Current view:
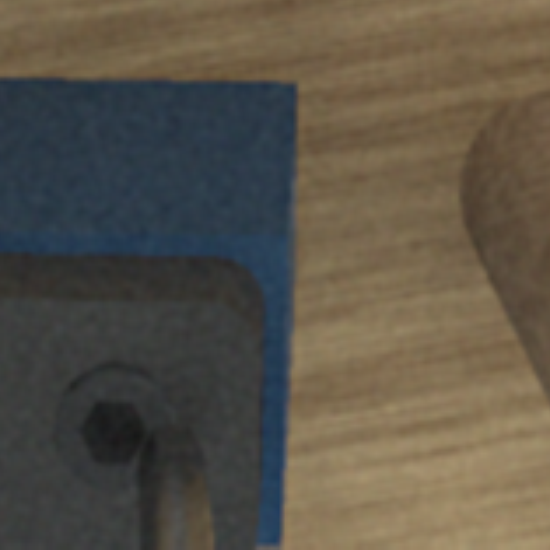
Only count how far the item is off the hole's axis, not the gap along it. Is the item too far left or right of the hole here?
right

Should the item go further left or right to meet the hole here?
left

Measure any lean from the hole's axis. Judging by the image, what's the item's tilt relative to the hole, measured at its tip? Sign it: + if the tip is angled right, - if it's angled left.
-8°

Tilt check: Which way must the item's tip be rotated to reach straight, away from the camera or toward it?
The tip must be rotated 2° toward the camera.
